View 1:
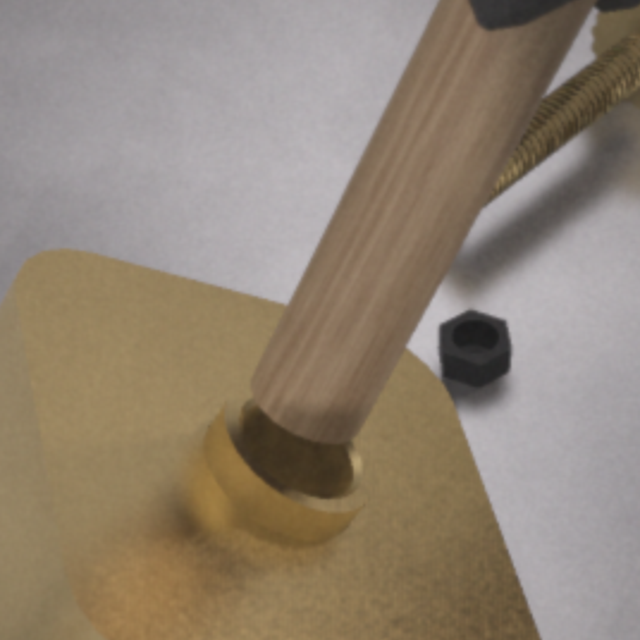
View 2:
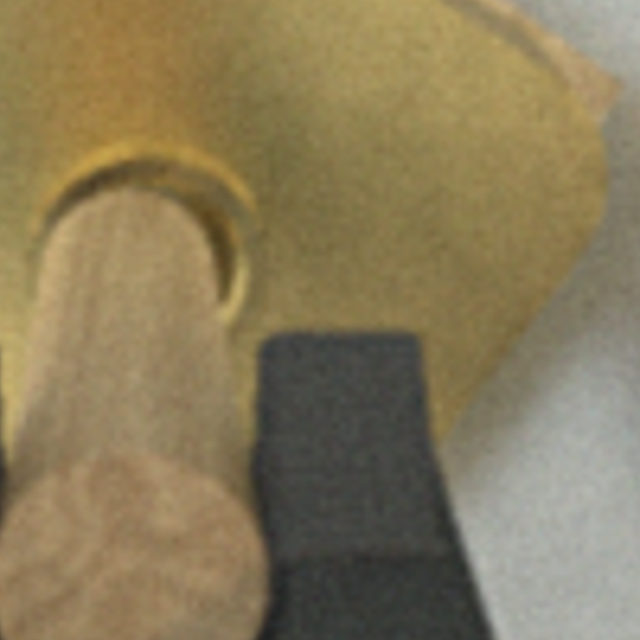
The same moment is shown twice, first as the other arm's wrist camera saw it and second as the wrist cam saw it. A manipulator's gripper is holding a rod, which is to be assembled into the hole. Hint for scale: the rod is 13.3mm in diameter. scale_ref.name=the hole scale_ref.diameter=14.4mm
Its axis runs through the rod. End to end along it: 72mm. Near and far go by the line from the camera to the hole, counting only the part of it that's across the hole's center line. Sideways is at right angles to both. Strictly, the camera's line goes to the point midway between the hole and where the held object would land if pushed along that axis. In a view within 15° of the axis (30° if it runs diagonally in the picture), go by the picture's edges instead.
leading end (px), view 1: x=306, y=403
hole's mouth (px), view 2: x=148, y=270
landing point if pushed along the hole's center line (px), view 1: x=281, y=437
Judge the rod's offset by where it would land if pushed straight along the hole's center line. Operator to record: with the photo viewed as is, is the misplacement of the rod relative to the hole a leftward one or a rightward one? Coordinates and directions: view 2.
Leftward
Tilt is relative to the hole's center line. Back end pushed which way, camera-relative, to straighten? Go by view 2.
Away from the camera.
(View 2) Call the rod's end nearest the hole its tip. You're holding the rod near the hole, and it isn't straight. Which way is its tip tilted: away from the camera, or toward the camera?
away
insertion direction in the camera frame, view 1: [-0.48, 0.63, 0.61]
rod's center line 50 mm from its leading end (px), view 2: x=127, y=454
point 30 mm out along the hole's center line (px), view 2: x=152, y=417
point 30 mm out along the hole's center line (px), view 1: x=444, y=252
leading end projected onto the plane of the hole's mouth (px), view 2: x=128, y=249
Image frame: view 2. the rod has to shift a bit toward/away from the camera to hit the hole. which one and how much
away, 1.9 mm
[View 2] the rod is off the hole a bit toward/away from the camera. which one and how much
toward, 1.9 mm
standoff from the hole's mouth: 5.6 mm
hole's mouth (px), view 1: x=301, y=445
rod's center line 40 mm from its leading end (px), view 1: x=469, y=92
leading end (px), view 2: x=127, y=272
